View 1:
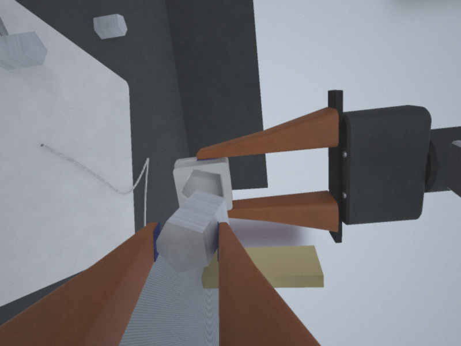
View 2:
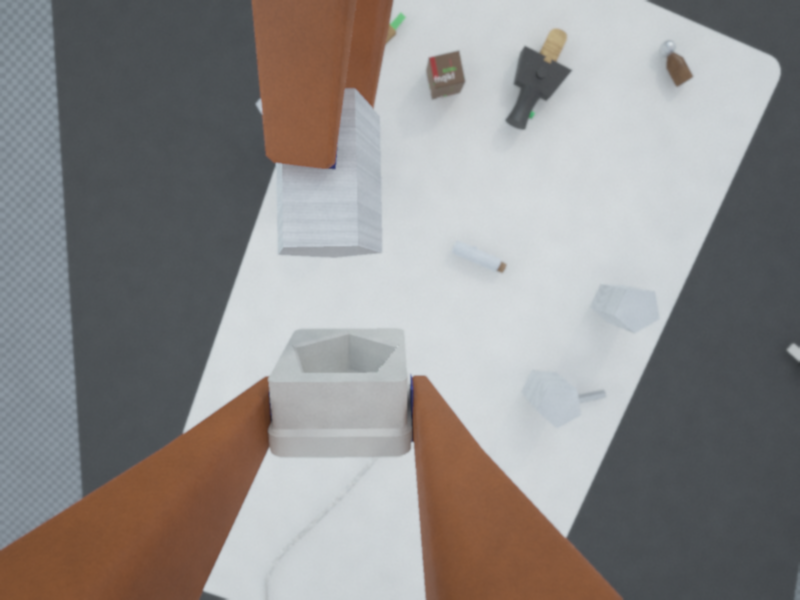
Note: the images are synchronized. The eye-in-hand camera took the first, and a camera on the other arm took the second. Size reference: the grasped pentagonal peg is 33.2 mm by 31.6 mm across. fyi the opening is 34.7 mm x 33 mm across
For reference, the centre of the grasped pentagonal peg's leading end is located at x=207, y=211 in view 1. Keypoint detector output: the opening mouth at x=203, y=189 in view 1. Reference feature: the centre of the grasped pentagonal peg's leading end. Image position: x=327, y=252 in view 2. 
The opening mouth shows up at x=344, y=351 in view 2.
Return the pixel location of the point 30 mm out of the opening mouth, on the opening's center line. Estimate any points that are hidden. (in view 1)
x=202, y=205
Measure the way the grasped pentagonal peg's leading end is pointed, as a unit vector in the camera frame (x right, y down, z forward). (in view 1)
[0.26, -0.33, 0.91]
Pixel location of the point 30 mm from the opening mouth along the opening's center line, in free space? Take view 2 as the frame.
x=340, y=264
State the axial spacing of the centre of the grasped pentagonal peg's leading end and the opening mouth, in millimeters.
34.6
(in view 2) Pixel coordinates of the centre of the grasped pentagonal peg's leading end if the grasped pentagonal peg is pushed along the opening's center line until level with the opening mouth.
x=332, y=356
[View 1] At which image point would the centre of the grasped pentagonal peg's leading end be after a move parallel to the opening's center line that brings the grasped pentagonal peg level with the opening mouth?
x=208, y=193
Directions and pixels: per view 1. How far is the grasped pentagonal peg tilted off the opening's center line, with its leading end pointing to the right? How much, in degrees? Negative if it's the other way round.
18
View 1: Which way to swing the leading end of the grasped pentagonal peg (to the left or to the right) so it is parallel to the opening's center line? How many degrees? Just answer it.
18° left
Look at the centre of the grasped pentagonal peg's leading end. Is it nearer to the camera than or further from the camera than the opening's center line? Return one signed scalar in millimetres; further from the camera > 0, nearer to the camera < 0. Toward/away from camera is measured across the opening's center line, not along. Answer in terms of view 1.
2.6
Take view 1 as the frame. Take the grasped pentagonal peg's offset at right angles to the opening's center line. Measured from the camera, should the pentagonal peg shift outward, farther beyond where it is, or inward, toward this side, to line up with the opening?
Inward
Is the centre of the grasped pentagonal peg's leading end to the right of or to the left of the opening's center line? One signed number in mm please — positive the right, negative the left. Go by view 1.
4.2
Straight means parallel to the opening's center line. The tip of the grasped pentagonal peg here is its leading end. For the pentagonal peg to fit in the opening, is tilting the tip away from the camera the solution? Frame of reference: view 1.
Yes
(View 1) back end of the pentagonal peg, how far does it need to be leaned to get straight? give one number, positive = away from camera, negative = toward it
-5°
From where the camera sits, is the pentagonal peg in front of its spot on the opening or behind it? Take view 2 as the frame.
in front
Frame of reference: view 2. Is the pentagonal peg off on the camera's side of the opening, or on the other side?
the camera's side
